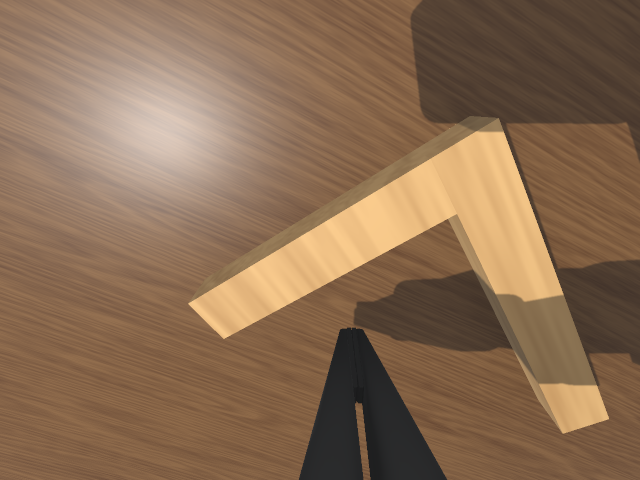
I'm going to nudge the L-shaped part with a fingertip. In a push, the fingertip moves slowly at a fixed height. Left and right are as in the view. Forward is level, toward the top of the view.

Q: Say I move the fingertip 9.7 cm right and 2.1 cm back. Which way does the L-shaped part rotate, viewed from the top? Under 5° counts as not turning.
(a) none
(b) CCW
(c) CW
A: b

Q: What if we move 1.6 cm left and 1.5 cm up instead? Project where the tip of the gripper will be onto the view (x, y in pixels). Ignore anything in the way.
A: (308, 365)
